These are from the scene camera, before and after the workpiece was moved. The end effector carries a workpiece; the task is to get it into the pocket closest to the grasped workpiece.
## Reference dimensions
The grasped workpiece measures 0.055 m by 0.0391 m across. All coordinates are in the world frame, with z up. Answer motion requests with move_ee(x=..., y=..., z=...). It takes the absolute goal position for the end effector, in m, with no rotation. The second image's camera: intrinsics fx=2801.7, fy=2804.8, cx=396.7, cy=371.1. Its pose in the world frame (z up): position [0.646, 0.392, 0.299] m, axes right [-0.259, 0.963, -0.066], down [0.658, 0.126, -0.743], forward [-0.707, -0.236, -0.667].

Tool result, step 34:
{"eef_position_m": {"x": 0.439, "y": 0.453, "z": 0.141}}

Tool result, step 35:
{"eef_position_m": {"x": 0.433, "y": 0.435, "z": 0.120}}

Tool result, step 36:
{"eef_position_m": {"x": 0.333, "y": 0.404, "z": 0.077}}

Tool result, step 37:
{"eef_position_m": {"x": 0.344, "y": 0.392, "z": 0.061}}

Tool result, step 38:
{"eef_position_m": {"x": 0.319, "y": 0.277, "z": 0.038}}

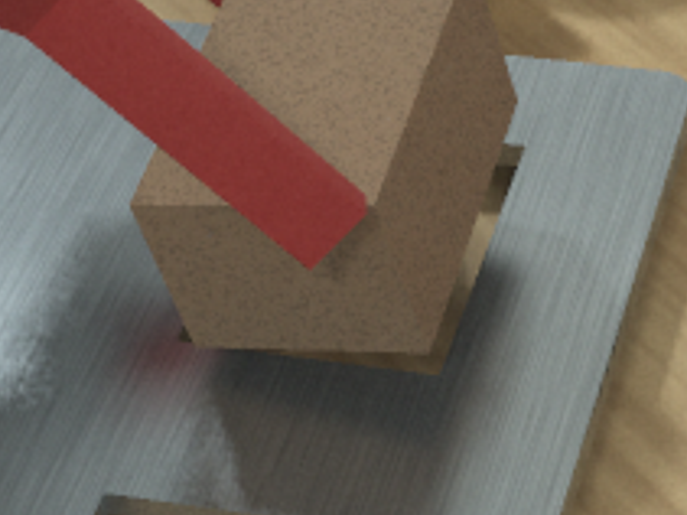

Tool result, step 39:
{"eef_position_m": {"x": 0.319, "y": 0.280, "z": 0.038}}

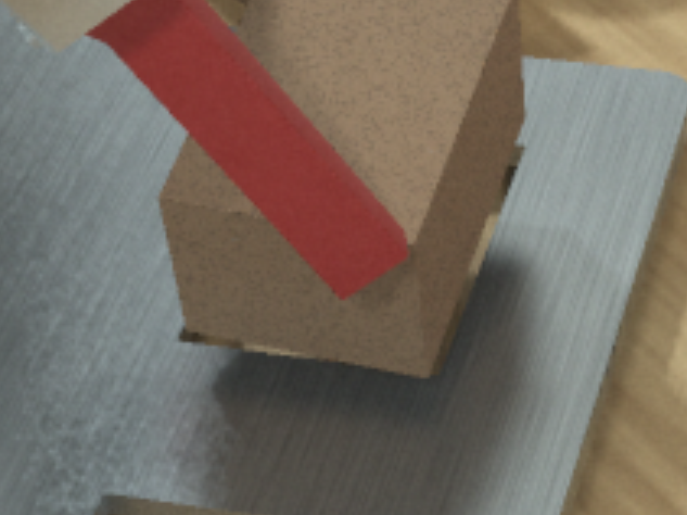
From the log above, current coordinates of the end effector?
{"x": 0.319, "y": 0.280, "z": 0.038}
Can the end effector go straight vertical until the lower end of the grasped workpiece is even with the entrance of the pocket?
move_ee(x=0.319, y=0.280, z=0.027)
